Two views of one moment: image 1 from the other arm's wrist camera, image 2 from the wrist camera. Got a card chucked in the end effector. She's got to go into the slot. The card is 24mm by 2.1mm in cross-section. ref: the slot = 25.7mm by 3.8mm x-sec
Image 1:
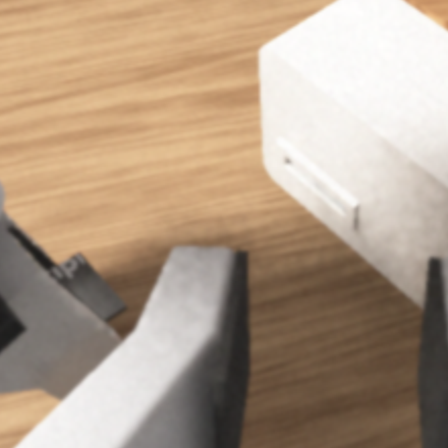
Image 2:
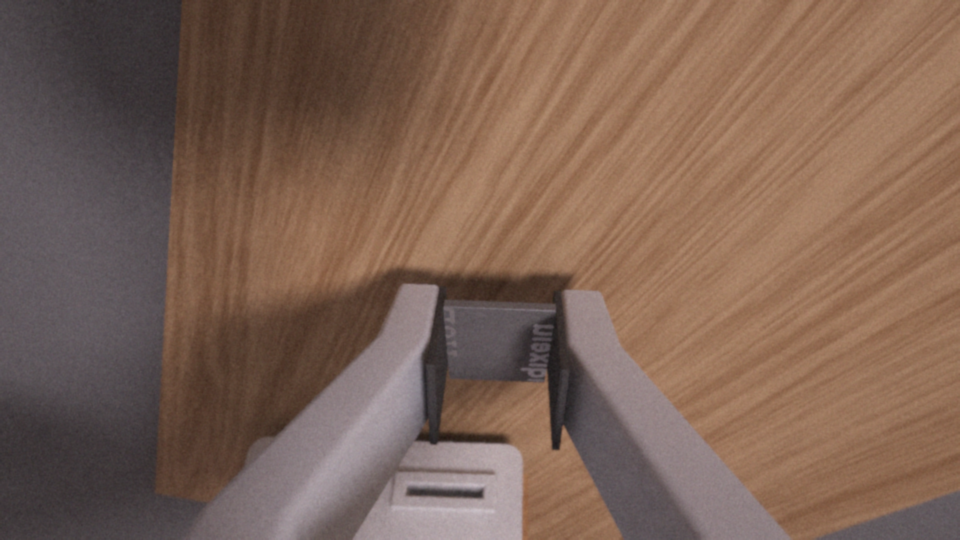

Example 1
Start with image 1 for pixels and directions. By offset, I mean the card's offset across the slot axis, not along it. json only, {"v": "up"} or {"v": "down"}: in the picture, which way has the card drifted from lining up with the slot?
{"v": "up"}
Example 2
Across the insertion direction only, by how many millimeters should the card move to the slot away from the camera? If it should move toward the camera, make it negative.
-14.4 mm
